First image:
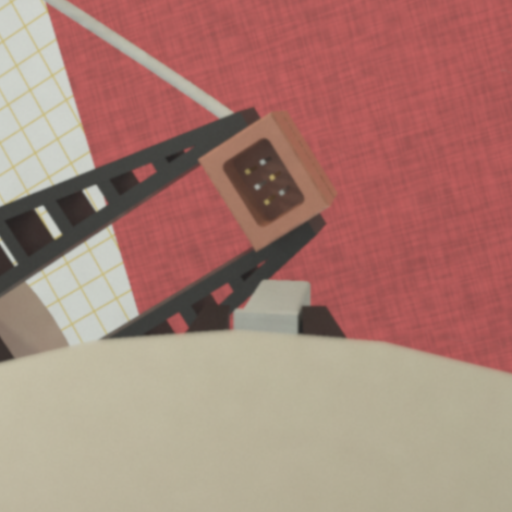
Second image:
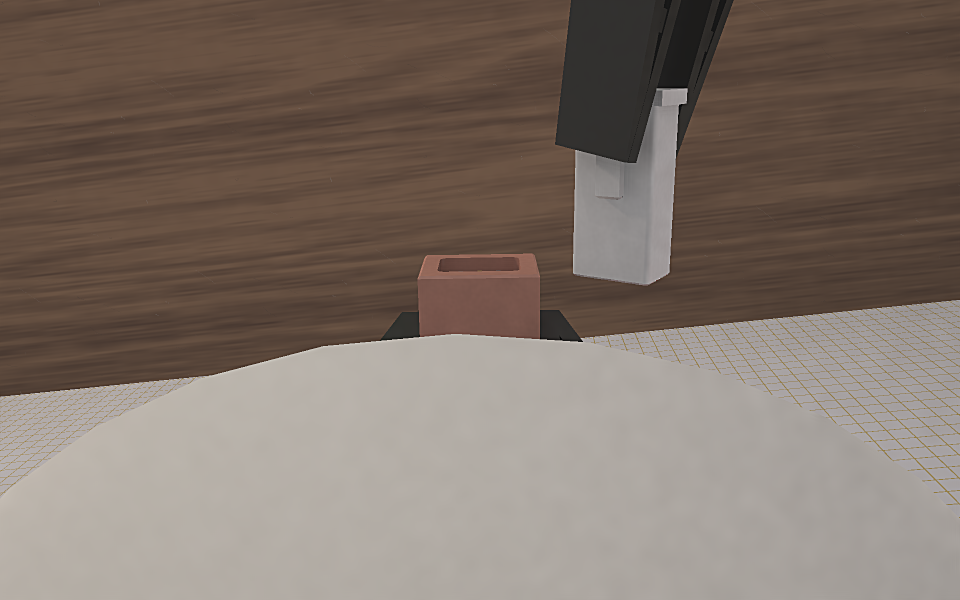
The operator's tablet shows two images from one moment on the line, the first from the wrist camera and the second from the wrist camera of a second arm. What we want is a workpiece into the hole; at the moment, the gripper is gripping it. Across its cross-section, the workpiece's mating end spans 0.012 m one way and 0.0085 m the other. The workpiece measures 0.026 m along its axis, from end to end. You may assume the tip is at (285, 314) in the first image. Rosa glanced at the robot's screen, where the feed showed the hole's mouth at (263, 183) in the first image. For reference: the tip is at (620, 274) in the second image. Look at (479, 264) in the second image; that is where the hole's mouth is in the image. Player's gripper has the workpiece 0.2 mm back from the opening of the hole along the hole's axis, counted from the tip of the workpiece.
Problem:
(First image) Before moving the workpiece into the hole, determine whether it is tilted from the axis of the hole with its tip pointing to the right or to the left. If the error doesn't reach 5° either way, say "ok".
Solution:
ok

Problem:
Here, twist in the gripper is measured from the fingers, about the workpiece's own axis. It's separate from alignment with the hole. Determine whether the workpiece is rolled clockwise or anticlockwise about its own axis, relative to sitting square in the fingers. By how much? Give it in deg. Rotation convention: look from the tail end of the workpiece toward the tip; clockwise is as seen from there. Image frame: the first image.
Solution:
0.6° clockwise

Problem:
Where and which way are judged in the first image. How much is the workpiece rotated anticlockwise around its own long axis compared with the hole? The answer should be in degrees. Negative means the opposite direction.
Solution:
-33.3

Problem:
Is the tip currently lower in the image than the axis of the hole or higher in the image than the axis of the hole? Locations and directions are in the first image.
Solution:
lower

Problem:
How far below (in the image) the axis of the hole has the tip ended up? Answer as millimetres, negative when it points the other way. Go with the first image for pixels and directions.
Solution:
22.3
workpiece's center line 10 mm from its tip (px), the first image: (278, 330)
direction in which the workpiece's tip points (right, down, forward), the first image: [0.12, -0.20, 0.97]
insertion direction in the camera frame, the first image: [0.12, -0.19, 0.97]
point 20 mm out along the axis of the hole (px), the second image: (476, 134)
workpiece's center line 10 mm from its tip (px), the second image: (623, 206)
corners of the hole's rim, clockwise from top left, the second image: (440, 258), (518, 256), (520, 270), (436, 271)
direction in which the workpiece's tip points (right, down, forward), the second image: [0.01, 0.96, 0.27]
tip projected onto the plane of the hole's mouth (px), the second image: (620, 276)
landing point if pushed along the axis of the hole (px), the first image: (285, 314)

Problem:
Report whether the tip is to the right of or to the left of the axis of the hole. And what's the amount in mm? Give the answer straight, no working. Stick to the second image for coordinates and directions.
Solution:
21.4 mm right

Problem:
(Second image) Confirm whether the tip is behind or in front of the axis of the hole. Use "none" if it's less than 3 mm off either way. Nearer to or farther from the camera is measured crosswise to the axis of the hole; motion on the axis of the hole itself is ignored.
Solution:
in front

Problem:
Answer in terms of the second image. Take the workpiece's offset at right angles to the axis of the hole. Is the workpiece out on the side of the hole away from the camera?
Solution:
No

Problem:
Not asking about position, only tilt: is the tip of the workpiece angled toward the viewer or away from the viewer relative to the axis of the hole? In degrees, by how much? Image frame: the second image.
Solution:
0.0°
